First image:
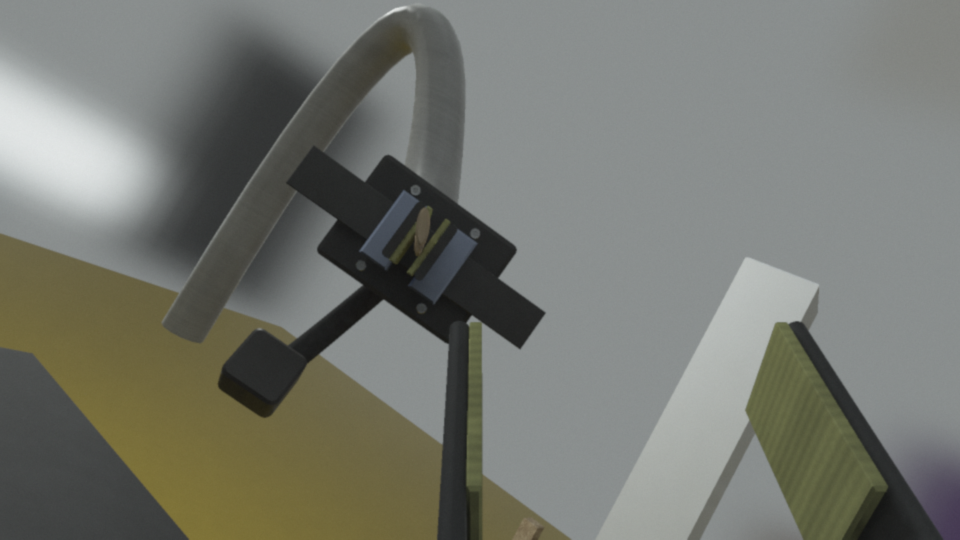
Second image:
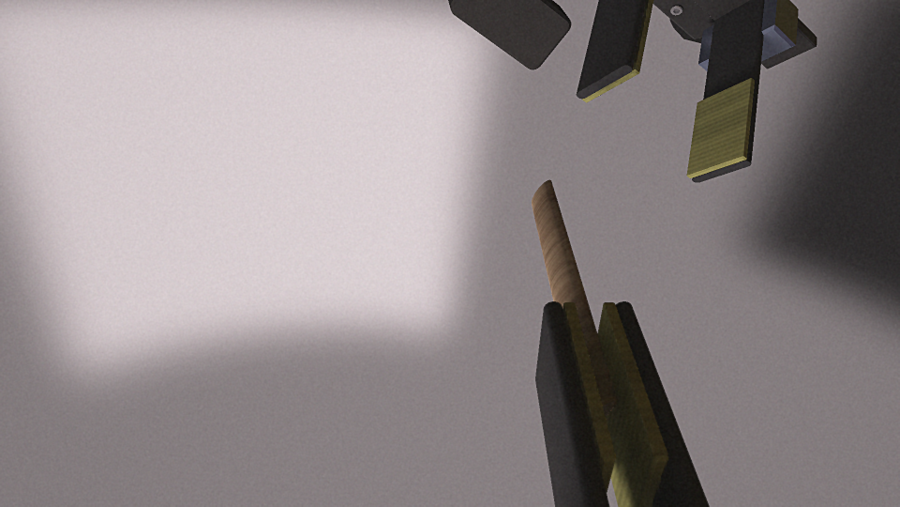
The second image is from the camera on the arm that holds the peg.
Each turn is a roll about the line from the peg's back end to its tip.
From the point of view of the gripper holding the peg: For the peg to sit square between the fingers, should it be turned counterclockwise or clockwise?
Counterclockwise
